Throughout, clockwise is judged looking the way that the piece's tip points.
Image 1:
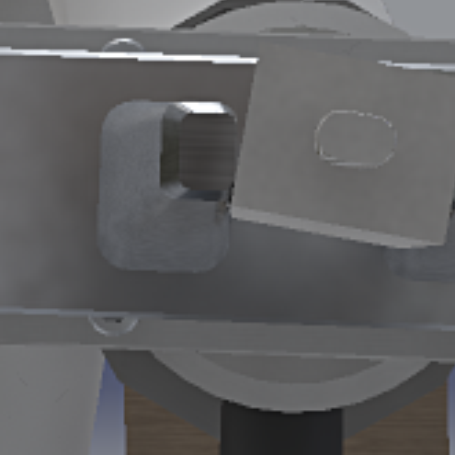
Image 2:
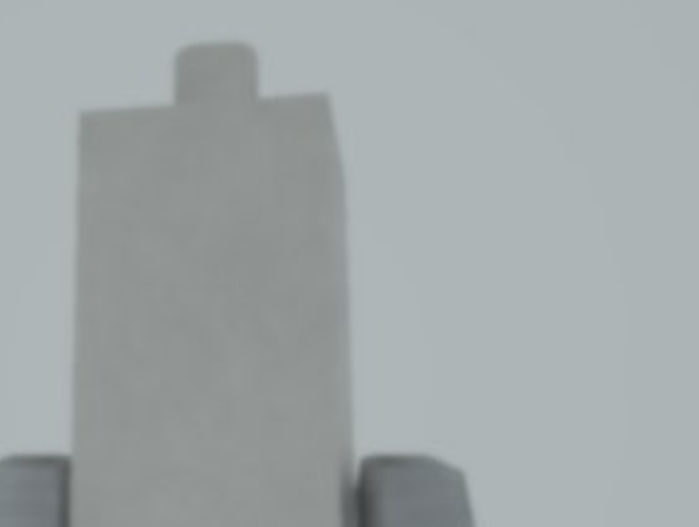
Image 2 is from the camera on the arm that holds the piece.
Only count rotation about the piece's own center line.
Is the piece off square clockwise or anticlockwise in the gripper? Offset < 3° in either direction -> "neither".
anticlockwise
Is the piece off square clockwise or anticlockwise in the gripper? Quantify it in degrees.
anticlockwise, 8°
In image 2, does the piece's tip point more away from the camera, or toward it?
away
